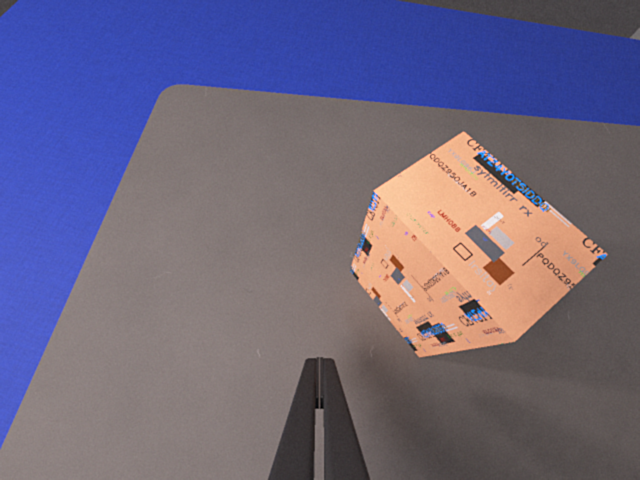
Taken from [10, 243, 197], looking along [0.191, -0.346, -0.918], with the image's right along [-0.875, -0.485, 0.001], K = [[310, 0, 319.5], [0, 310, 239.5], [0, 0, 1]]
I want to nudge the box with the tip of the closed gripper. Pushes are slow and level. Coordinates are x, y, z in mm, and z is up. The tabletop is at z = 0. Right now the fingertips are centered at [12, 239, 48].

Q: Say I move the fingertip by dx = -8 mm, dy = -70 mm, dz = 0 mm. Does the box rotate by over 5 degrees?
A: Yes
